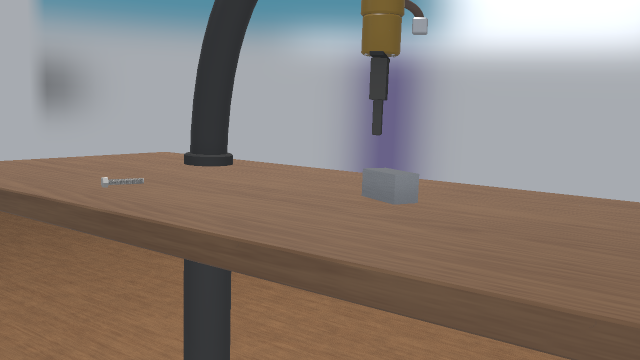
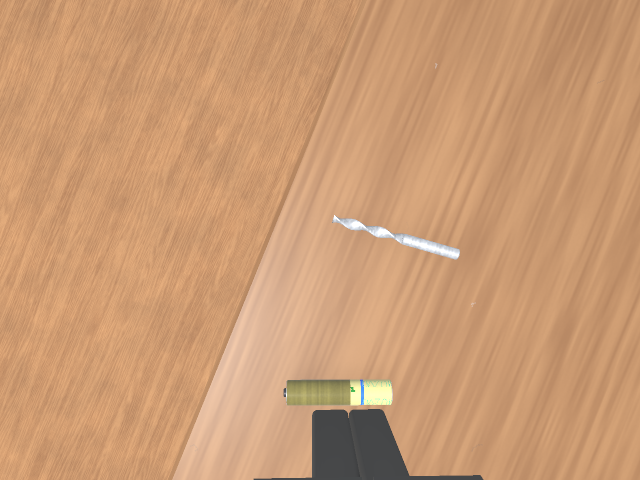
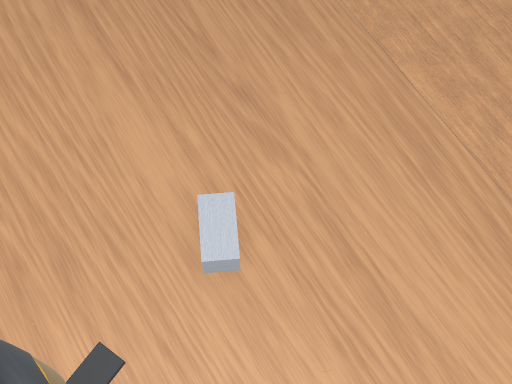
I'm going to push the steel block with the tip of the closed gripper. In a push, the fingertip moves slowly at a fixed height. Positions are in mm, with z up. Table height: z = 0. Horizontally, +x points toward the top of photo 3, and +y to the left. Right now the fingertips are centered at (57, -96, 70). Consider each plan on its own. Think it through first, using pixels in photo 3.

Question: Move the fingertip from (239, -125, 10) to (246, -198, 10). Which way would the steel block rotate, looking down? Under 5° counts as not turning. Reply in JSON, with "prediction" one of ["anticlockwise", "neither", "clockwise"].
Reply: Center of mass: (218, 232)
Path: (153, 250) to (227, 244)
Looking along the push, its line passes 10 mm right of the center of mass.
Pushing on the right turns it counterclockwise.
Answer: {"prediction": "anticlockwise"}

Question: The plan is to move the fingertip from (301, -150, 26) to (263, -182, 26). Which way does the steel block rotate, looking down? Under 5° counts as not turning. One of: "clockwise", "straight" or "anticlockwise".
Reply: Center of mass: (218, 232)
Path: (180, 186) to (211, 223)
Looking along the push, its line passes 1 mm right of the center of mass.
The fingertip meets that side 56° from head-on, so it slides along it, and the force ends up left of the center of mass.
That turns it clockwise.
Answer: clockwise

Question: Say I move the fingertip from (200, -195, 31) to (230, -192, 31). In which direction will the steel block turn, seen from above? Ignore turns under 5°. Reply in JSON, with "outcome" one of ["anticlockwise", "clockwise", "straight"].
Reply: Center of mass: (218, 232)
Path: (222, 284) to (220, 253)
The line of the push goes through the center of mass.
That leaves almost no lever to turn it.
Answer: {"outcome": "straight"}
